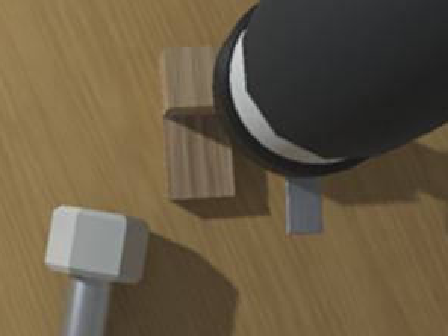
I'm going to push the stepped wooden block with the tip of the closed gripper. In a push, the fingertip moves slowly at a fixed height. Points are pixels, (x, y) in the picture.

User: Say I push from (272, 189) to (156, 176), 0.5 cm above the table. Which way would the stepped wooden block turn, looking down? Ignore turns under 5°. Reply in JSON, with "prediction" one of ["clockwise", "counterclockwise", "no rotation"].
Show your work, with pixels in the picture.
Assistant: In the picture, it goes mostly left.
The center of mass is at (196, 101). Projected to the push's height, it's at (194, 105).
The push's line passes below the center of mass.
Pushing left, below the center of mass, turns it clockwise.
Answer: {"prediction": "clockwise"}
